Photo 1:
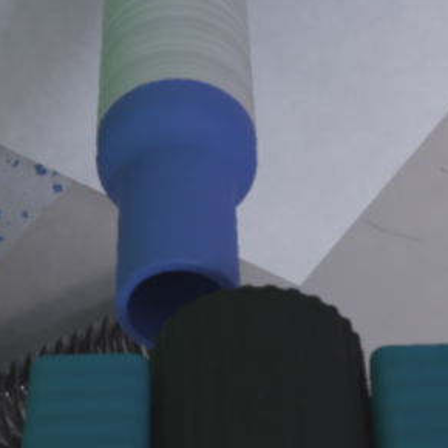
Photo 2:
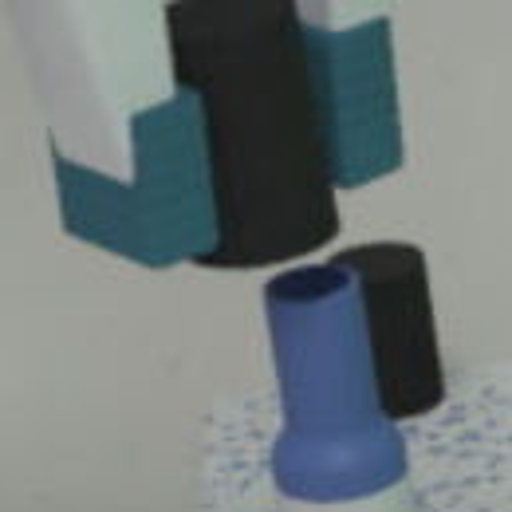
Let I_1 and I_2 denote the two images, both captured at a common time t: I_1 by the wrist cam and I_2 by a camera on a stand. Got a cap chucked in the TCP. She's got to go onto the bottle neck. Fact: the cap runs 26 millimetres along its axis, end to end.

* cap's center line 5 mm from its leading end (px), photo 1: [259, 407]
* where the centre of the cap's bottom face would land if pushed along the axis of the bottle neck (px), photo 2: [273, 304]
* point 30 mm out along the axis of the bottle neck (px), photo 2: [269, 31]
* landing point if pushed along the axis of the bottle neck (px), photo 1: [251, 296]
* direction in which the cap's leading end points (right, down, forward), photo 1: [0.03, -0.58, 0.81]
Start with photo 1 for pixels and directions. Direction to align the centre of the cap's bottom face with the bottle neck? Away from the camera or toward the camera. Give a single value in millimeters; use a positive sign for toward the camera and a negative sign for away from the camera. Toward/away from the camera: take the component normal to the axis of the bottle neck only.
-1.3
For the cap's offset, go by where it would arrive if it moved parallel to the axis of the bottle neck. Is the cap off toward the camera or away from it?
toward
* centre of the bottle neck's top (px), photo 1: [178, 309]
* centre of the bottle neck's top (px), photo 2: [310, 282]
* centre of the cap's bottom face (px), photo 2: [262, 240]
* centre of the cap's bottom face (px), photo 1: [255, 360]
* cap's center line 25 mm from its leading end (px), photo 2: [217, 25]
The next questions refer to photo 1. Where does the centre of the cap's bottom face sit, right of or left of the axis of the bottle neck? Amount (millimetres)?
right, 6.4 mm
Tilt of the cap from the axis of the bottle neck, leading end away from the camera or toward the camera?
toward
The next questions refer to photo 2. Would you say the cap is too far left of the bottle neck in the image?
Yes
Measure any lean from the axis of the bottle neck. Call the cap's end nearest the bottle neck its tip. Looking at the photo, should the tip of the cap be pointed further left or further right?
It should be pointed further left.
